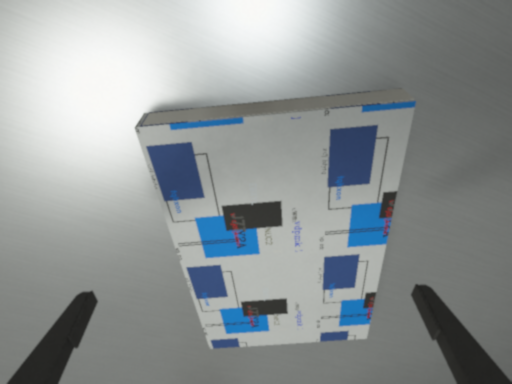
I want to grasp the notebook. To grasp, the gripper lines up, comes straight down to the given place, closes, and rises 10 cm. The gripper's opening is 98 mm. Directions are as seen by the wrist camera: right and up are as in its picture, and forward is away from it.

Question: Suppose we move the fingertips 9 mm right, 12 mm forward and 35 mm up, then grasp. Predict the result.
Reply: It's held firmly, and lifts cleanly.

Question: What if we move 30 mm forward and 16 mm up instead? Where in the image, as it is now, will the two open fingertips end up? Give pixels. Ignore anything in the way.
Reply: [132, 231] and [377, 227]

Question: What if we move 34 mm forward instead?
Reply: [136, 269] and [373, 264]
